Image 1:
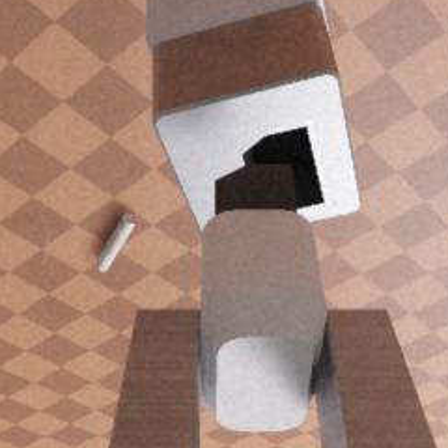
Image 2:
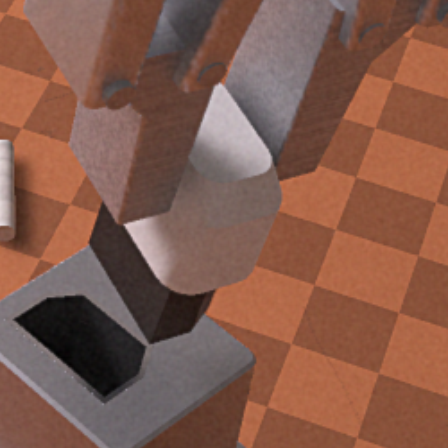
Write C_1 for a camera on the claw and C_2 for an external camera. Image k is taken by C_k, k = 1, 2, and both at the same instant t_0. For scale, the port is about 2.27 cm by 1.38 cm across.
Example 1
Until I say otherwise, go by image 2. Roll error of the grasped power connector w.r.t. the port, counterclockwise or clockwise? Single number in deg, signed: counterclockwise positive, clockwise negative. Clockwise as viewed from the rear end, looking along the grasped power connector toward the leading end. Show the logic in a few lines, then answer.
Across its leading end, its midline runs from (117, 294) to (185, 274)
Matched to the port, that would run from (124, 302) to (178, 266)
So it's rolled about 16° clockwise
=> -16
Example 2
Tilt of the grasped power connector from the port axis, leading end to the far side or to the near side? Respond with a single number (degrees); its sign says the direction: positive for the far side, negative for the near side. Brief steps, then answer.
Leading end at (151, 284)
30 mm back along its center line: (195, 168)
If it were straight, that would be at (175, 153)
The difference has a component of 10.8 px to the near side
At about 4.2 px/mm, that's 10.8 / 4.2 = 2.6 mm
Its rear end leans asin(2.6 / 30) = 5° that way, so its leading end points to the far side
=> 5
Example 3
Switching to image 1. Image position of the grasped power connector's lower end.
(250, 213)
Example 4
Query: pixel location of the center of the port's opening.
(283, 174)
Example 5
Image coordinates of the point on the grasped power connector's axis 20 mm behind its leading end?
(255, 289)
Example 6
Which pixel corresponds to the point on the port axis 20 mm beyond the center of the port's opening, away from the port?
(295, 249)
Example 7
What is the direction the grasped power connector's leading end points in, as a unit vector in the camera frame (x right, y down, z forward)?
[0.00, -0.66, 0.75]
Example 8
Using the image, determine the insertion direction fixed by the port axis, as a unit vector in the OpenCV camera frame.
[-0.04, -0.76, 0.65]
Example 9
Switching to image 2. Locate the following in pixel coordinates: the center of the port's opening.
(86, 339)
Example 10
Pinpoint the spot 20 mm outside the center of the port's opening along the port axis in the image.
(98, 257)
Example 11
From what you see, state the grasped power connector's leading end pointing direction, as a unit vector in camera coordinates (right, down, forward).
[-0.19, 0.70, 0.69]
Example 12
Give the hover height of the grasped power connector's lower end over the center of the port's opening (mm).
15.0
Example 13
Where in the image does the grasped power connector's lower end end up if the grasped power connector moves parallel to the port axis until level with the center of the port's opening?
(141, 344)
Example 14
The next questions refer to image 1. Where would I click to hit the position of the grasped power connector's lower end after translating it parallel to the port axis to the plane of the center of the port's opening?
(244, 157)
